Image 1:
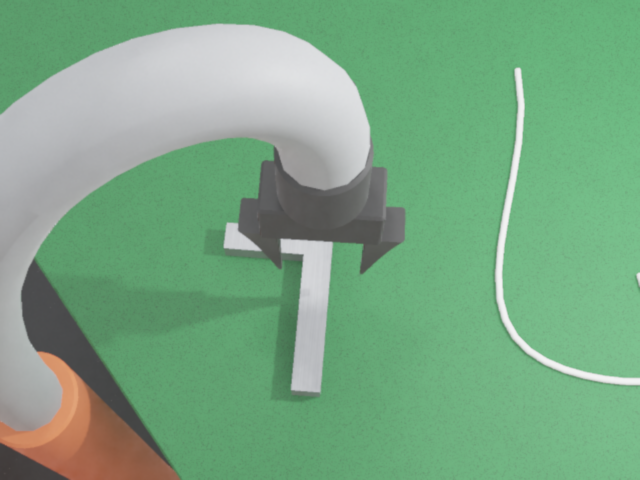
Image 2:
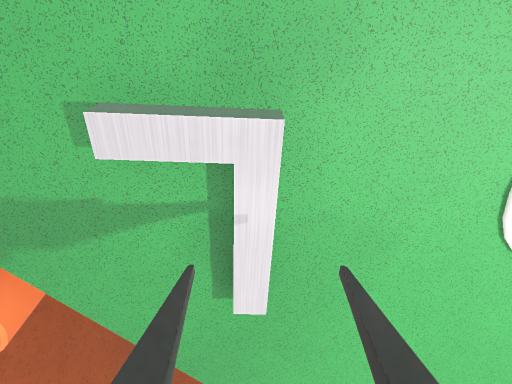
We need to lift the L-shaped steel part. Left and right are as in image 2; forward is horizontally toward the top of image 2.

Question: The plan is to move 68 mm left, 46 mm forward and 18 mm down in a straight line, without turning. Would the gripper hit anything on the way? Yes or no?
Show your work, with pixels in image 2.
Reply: Path of the gripper's tip: (267, 268) to (119, 168)
Height above the table: 70 mm to 52 mm
Nothing is in the way.
Answer: No
